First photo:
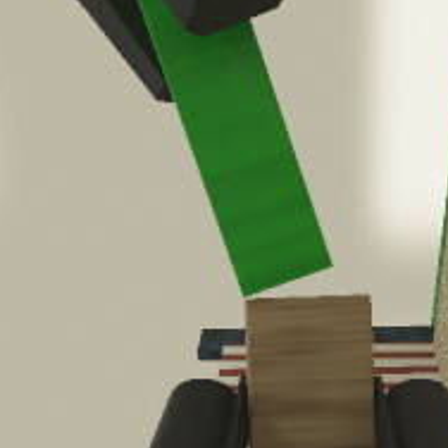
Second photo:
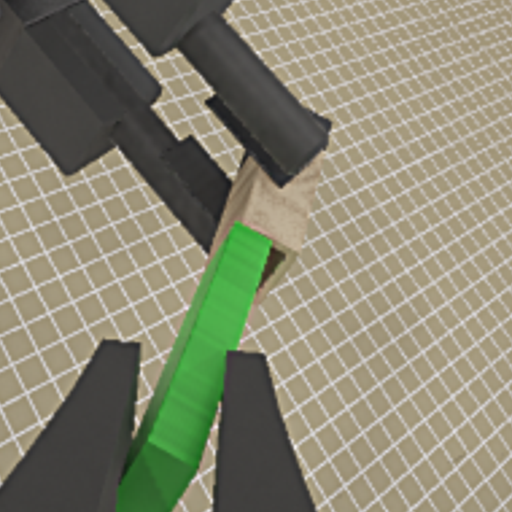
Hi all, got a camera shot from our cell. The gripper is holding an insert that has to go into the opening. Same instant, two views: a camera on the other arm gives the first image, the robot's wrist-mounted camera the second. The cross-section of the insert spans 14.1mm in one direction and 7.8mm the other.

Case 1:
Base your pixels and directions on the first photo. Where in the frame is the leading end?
(286,280)

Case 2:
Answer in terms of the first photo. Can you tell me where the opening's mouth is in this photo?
(305,297)

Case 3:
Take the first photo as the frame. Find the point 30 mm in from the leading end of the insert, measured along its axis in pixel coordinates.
(220,89)

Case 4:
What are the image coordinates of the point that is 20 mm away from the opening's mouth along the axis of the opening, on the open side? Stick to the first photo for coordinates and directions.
(300,172)

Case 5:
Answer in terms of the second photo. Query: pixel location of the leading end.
(236,259)

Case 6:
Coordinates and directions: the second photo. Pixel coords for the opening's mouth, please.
(249,265)

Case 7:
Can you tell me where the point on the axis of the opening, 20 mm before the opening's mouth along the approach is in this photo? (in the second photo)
(222,356)

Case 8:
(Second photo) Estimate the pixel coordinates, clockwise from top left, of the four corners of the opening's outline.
(245,233), (287,254), (253,296), (213,276)

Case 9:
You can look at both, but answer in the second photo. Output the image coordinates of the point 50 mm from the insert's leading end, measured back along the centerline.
(165,450)

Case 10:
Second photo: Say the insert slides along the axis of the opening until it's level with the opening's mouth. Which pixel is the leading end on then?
(240,248)

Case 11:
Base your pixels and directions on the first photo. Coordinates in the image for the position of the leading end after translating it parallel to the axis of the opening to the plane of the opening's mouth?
(287,297)

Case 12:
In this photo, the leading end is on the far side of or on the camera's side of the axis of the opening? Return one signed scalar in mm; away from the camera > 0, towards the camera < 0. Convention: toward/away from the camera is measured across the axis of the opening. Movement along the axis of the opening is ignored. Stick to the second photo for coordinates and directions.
-3.8

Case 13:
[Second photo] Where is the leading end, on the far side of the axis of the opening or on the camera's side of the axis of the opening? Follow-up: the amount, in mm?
camera's side, 3.8 mm

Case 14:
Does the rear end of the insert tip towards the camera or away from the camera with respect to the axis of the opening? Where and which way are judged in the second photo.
towards

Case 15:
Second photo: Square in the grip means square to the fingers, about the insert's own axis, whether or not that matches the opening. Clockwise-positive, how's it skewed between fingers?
+22.7°

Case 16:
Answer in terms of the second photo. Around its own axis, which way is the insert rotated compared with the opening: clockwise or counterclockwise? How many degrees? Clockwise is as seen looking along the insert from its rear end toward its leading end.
counterclockwise, 1.0°

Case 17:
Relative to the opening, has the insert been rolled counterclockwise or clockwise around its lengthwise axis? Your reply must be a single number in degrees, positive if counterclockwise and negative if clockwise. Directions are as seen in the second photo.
1.0

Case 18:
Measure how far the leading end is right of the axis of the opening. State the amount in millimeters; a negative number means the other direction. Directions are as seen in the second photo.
-2.7

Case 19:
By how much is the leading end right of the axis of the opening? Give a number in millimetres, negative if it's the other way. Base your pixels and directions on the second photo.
-2.7
